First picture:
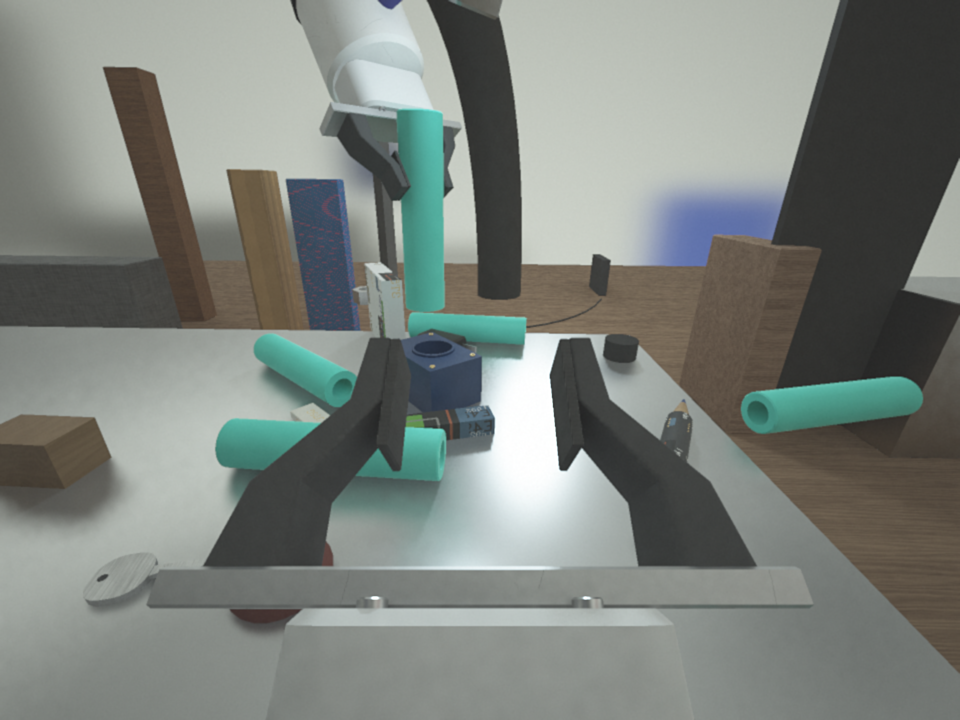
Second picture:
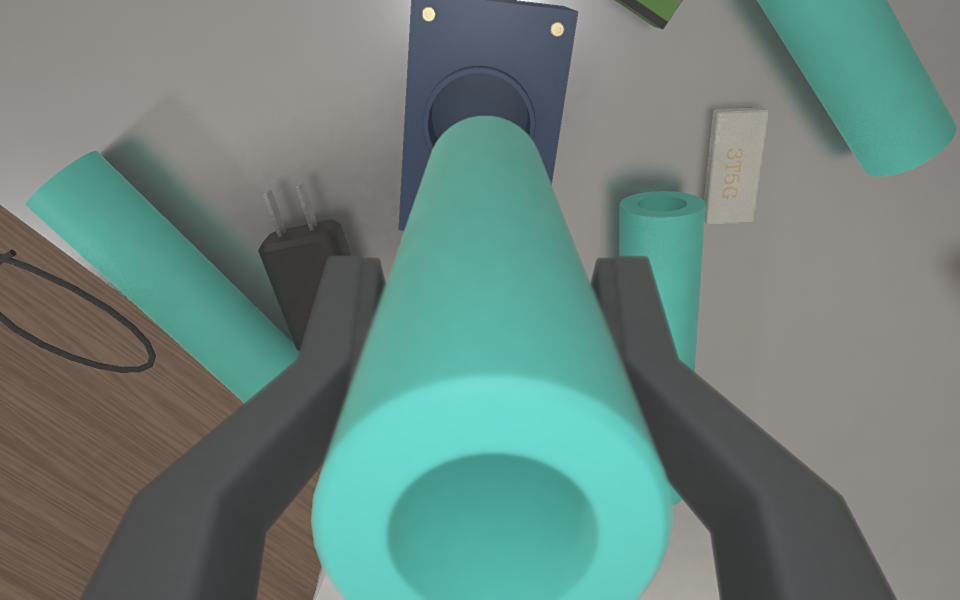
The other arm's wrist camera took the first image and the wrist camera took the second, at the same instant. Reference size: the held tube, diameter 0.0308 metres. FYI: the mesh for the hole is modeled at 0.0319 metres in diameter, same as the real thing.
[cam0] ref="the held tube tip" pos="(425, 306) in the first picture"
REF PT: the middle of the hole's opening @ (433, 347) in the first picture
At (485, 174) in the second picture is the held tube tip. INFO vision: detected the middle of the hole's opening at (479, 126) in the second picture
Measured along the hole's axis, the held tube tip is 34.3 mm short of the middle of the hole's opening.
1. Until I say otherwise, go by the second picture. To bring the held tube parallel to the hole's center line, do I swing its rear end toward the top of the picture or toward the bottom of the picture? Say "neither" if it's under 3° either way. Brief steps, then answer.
Leading end at (485, 174)
50 mm back along its center line: (486, 231)
If it were straight, that would be at (484, 240)
The difference has a component of 8.6 px toward the top of the picture
At about 4.69 px/mm, that's 8.6 / 4.69 = 1.8 mm
Its rear end leans asin(1.8 / 50) = 2° that way, so its leading end points toward the bottom of the picture
=> neither
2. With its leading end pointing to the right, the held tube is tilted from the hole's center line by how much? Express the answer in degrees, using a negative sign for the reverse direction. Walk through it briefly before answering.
Leading end at (485, 174)
50 mm back along its center line: (486, 231)
If it were straight, that would be at (484, 240)
The difference has a component of 1.9 px to the right
At about 4.98 px/mm, that's 1.9 / 4.98 = 0.4 mm
Its rear end leans asin(0.4 / 50) = 0° that way
=> 0
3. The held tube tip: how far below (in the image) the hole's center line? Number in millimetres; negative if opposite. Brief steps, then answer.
Leading end at (485, 174), hole at (479, 126)
Gap along the axis ≈ 34.3 mm
Pushed straight in, it lands at (485, 145)
Its miss has a component of 18.8 px toward the bottom of the picture
Scale that way ≈ 3.21 px/mm
Offset = 18.8 / 3.21 = 5.9 mm
=> 5.9
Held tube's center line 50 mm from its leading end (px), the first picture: (423, 242)
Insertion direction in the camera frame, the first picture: [-0.01, 0.92, 0.39]
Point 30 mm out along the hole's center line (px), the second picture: (477, 148)
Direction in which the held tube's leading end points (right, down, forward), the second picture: [-0.01, -0.39, 0.92]
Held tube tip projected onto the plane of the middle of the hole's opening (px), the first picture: (427, 345)
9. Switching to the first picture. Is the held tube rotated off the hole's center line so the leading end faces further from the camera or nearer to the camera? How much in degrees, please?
Further, 2°
